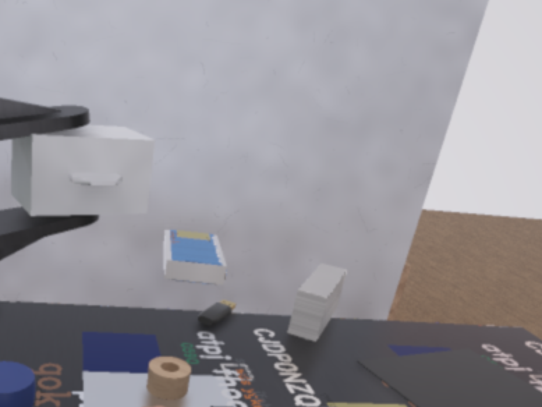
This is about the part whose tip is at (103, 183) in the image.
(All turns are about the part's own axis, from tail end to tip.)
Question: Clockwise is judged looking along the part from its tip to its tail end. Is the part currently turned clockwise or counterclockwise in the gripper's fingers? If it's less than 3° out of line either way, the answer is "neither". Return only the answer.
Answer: clockwise
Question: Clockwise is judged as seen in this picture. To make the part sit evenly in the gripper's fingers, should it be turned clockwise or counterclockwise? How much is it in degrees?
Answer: counterclockwise, 10°
